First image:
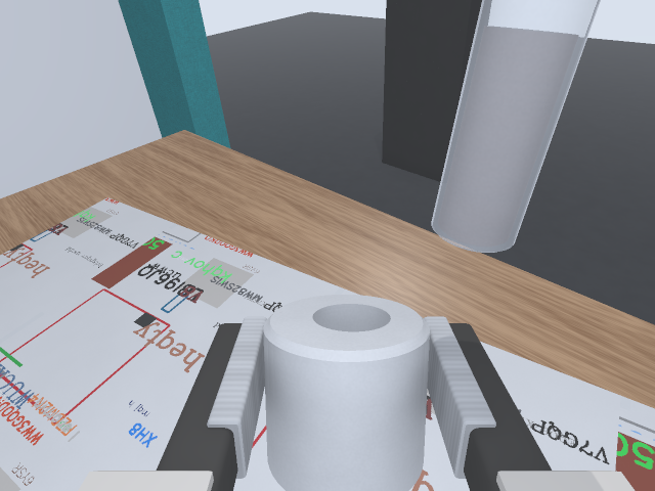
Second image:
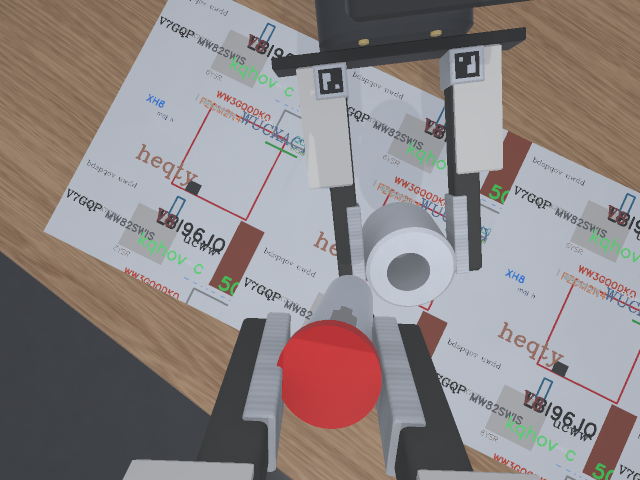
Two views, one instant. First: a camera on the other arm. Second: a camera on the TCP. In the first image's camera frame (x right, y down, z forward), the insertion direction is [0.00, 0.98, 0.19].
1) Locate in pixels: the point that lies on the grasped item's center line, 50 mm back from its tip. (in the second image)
x=341, y=327
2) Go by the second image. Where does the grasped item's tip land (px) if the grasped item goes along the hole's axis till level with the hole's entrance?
x=346, y=272
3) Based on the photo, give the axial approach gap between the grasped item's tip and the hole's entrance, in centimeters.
2.63 cm
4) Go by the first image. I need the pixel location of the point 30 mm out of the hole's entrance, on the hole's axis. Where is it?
x=352, y=219
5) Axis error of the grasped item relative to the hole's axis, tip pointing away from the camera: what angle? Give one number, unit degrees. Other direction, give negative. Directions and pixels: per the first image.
18
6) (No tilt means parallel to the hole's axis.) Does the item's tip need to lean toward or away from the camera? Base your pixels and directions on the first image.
It needs to lean toward the camera.
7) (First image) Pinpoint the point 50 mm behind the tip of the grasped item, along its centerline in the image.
x=527, y=39
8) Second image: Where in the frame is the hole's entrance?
x=408, y=272
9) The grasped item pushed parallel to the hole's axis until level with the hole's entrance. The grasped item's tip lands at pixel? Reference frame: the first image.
x=465, y=320
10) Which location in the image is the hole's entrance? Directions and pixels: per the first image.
x=351, y=316
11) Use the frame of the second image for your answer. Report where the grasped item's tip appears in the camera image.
x=349, y=297
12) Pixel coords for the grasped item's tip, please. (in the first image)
x=471, y=233
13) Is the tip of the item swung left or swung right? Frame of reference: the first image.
It's swung left.
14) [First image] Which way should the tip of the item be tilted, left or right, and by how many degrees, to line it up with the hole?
Right, 8 degrees
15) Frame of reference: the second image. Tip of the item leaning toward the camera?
No
